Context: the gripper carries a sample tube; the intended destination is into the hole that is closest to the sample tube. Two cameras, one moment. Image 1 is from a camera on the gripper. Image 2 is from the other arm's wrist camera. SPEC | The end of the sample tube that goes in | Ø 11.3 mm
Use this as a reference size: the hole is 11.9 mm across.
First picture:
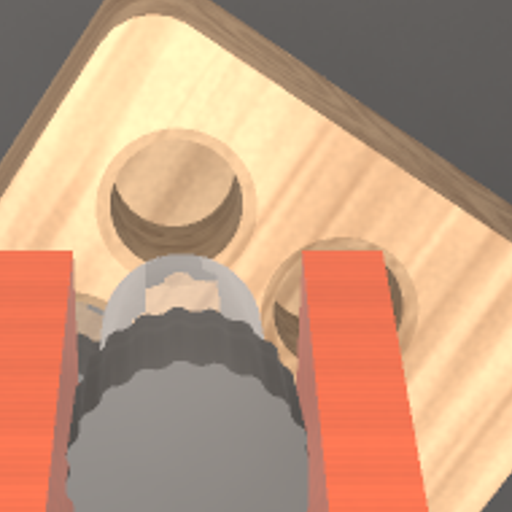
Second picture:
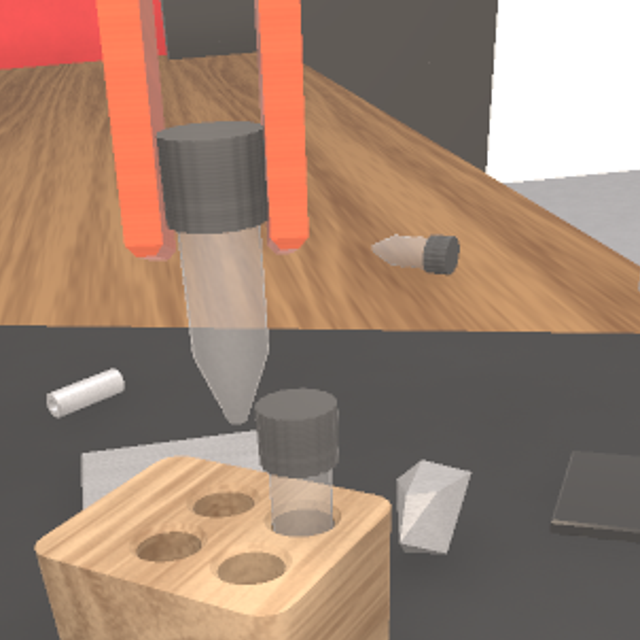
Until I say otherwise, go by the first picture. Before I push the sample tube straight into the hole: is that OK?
Yes. It's lined up and straight, so push it straight in.
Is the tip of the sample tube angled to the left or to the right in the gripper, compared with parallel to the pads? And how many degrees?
left, 1°
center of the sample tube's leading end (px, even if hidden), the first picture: (179, 290)
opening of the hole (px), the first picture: (176, 208)
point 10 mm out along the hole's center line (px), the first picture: (178, 238)
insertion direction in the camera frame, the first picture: [-0.02, -0.37, 0.93]
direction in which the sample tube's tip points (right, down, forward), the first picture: [-0.02, -0.36, 0.93]
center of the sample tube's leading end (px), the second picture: (237, 420)
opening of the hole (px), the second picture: (250, 562)
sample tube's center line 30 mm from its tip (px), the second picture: (215, 196)
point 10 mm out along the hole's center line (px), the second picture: (245, 509)
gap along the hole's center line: 24.8 mm
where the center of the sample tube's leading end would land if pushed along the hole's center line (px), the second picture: (252, 562)
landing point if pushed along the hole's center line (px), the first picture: (174, 208)
